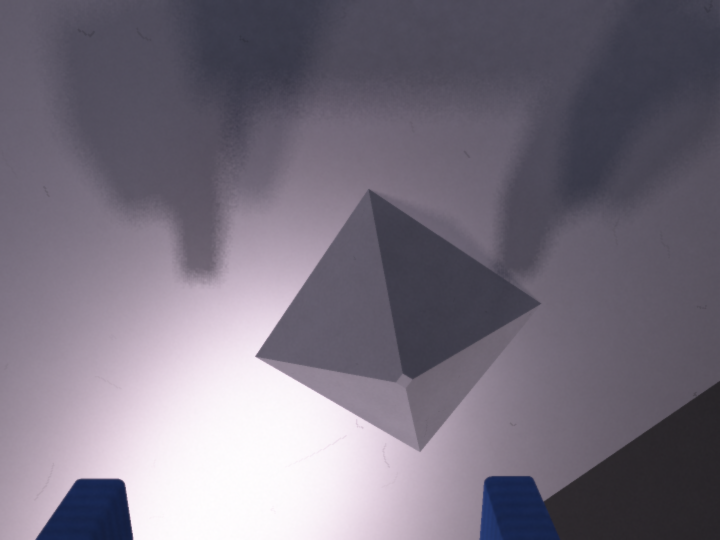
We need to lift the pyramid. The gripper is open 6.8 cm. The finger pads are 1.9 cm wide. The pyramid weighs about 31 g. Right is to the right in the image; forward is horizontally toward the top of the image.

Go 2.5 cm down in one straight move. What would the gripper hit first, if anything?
Nothing
